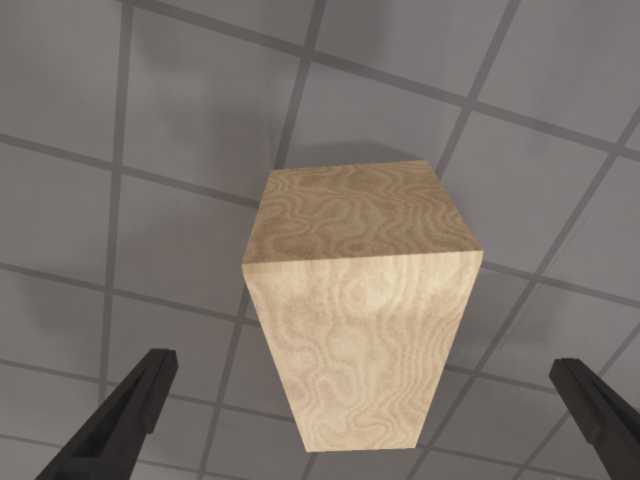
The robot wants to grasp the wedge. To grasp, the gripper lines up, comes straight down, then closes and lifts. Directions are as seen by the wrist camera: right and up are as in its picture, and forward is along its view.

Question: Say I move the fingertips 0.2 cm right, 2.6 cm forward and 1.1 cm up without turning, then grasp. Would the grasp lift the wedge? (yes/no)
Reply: yes

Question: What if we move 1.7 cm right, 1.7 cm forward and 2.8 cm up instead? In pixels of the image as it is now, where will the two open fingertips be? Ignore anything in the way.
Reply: (269, 227) and (582, 235)

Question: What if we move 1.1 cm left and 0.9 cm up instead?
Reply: (123, 315) and (496, 324)
